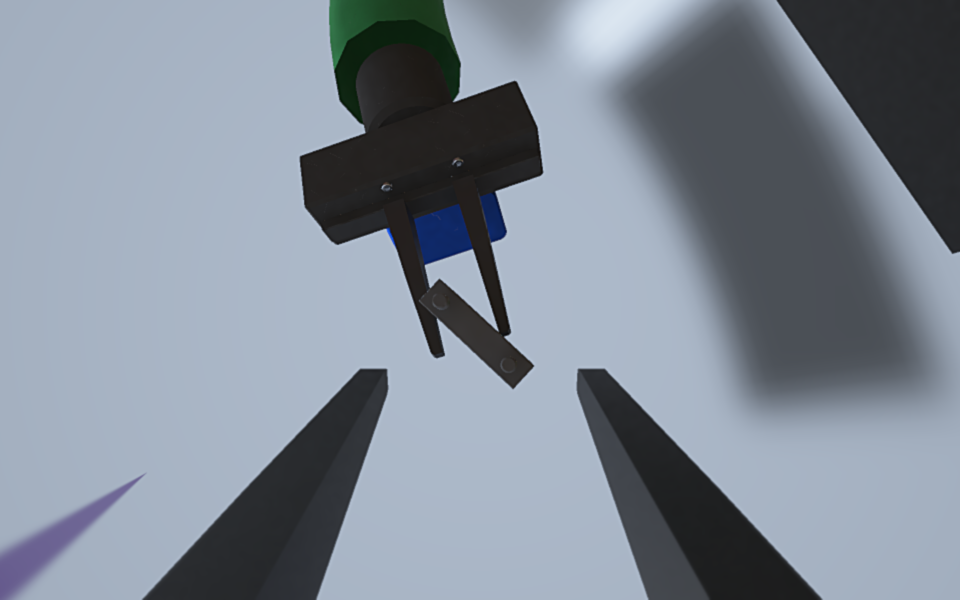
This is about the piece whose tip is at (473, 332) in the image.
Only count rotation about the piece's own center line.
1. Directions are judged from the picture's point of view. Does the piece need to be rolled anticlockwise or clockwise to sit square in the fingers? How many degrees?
29° clockwise

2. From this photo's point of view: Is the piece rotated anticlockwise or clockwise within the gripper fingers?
Anticlockwise
